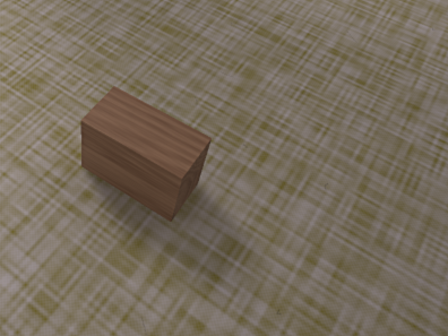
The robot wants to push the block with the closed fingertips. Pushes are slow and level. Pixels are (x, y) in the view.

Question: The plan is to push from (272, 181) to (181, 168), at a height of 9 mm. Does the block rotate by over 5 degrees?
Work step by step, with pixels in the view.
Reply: In the view, it goes mostly left.
The center of mass is at (142, 153). Projected to the push's height, it's at (140, 162).
The push's line passes through the center of mass.
Pushing left, through the center of mass, slides it with almost no turn.
Answer: No
